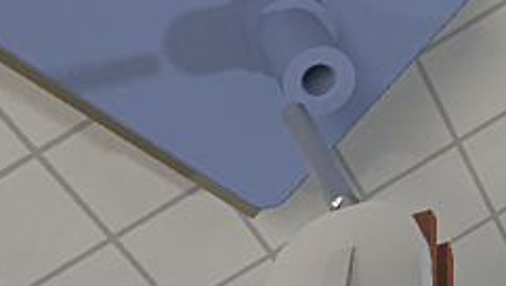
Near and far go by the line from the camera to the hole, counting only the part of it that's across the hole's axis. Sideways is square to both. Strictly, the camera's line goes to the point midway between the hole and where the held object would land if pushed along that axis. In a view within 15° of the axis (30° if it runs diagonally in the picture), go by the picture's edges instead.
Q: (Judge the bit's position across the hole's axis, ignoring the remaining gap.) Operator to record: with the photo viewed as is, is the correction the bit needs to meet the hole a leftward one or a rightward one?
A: Rightward
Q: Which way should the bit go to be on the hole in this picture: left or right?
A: right
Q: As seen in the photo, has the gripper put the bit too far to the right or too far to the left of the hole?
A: It has put it too far to the left.
